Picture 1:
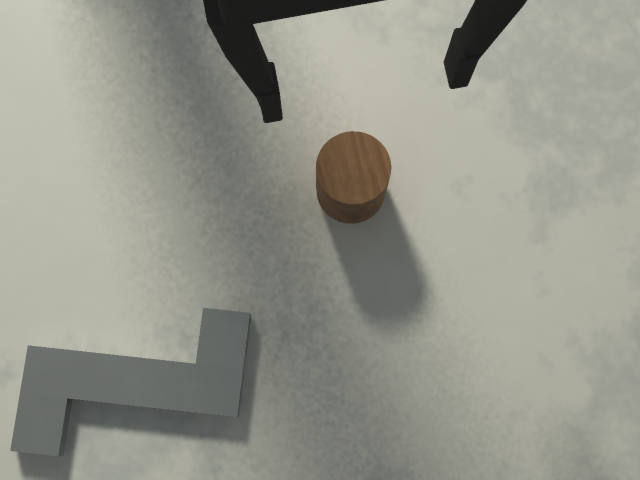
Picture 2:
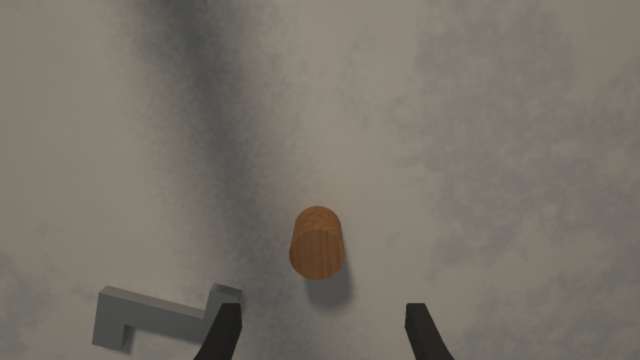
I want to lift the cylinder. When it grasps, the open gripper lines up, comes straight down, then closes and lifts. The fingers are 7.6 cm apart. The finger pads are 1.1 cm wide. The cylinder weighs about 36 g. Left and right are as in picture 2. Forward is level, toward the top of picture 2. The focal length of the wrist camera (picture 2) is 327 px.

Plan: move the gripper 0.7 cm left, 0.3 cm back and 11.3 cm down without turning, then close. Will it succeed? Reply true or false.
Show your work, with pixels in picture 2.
Open fingertips: (266, 225) and (361, 224)
Their height above the table: 1.6 cm
Way in: clear.
The fingers overlap it by 3.2 cm from their tips.
Width at the pads: 3.8 cm
Once gripped, the pads press on it about 10° from head-on.
Weight: about 36 g
Center of mass: (317, 240), 1.0 cm horizontally from the middle of where it's gripped
The pads can hold that.
Answer: true

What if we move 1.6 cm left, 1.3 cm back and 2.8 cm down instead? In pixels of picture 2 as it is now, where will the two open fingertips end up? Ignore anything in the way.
(226, 302) and (362, 301)

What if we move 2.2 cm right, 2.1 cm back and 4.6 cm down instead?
(297, 294) and (420, 294)
